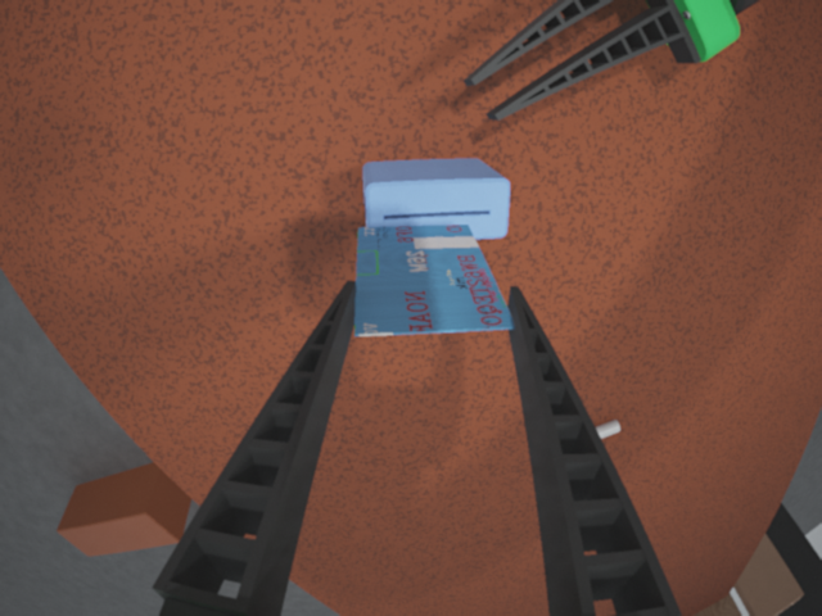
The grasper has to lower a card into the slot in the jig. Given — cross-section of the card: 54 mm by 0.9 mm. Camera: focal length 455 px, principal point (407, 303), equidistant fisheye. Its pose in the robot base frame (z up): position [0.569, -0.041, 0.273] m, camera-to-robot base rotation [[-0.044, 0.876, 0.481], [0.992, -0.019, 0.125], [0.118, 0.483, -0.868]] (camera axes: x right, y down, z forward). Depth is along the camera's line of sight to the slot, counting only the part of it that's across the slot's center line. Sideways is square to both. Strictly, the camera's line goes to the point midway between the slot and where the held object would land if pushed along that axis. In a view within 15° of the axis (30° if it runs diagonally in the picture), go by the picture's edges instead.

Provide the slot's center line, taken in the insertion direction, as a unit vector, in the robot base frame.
[0.00, 0.00, -1.00]
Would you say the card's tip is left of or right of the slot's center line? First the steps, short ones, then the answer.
Tip at (413, 226), slot at (438, 215)
Gap along the axis ≈ 9.4 mm
Pushed straight in, it lands at (411, 220)
Its miss has a component of 26.6 px left
Scale that way ≈ 1.97 px/mm
Offset = 26.6 / 1.97 = 13.5 mm
So: left
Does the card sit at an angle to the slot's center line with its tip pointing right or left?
right
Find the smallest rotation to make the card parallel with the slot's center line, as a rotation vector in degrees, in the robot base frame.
[-2, -4, 0]
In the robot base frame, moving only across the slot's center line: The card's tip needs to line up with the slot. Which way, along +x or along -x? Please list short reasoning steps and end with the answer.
Move right ≈ 13.5 mm, along [-0.47, 0.88, 0.00]
Move farther from the camera ≈ 3.8 mm, along [0.88, 0.47, 0.00]
x: 13.5 × -0.47 + 3.8 × 0.88 = -3.0 mm
So: -x
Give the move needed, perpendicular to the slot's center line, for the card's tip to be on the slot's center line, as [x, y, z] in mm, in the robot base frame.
[-3.0, 13.7, 0.0]
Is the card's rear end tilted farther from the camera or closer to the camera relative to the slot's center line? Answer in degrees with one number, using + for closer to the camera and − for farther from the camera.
-3
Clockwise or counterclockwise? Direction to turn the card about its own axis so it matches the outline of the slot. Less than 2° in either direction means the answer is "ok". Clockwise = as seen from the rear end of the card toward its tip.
ok
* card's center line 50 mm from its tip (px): (425, 277)
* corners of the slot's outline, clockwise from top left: (385, 216), (489, 211), (489, 214), (385, 219)
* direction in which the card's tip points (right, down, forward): [-0.08, -0.55, 0.83]
